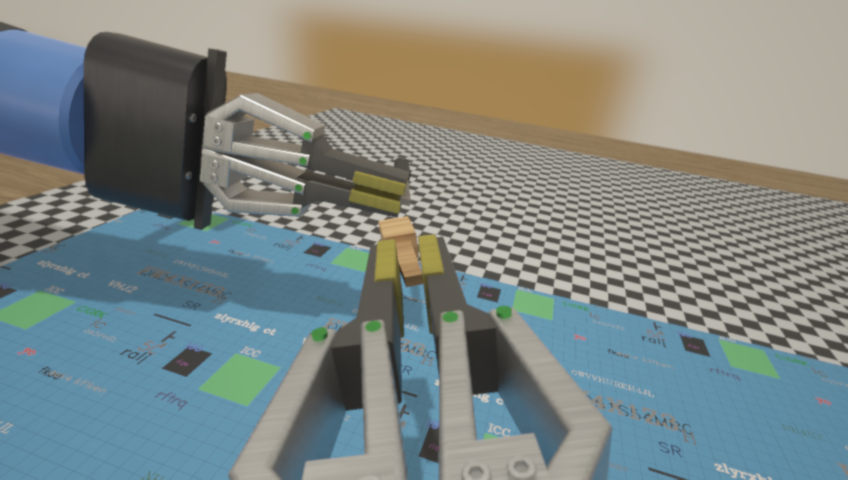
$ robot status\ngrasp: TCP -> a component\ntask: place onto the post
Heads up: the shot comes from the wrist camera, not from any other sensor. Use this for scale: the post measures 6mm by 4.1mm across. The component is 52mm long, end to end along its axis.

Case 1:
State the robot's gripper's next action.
Swing the component's tail end 8° left and 3° to the near side, pivoting on its leading end. Turn it 20° clockwise, as seen from its tail end. Move the component 6.7 mm right. Then push it straight on.
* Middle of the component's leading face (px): (394, 230)
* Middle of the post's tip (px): (405, 202)
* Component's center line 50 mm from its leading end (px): (413, 278)
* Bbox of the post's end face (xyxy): [399, 197, 411, 206]
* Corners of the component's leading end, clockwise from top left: (378, 220), (408, 215), (411, 239), (381, 244)
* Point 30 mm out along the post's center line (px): (407, 218)
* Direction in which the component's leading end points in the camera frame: [-0.20, -0.40, 0.90]
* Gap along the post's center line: 48.5 mm
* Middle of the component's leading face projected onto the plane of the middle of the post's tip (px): (394, 202)
